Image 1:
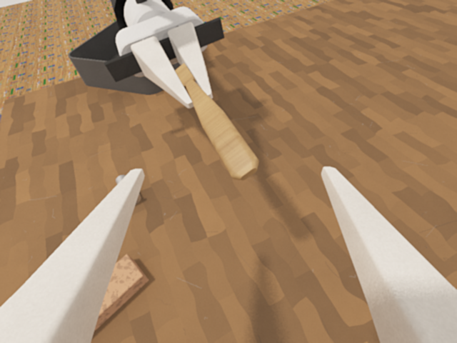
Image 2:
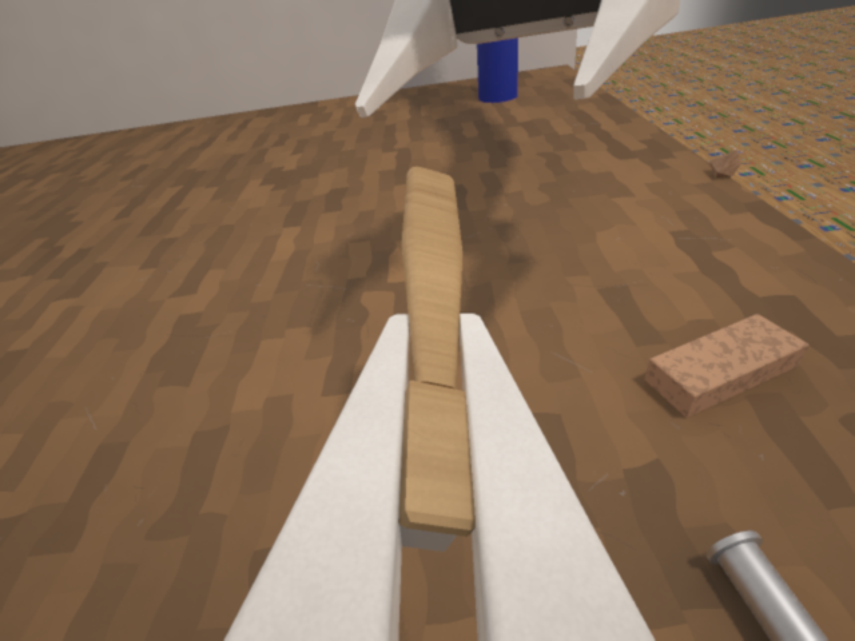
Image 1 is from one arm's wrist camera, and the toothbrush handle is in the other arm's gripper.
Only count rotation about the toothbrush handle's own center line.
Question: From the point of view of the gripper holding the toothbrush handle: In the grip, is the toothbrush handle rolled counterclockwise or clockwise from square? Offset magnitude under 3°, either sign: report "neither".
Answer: clockwise

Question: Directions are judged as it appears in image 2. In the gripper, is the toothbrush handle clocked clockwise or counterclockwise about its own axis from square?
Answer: clockwise

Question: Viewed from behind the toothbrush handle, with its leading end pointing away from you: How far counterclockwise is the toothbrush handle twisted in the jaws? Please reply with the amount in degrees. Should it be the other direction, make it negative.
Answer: -18

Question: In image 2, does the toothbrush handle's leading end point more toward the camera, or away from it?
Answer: away
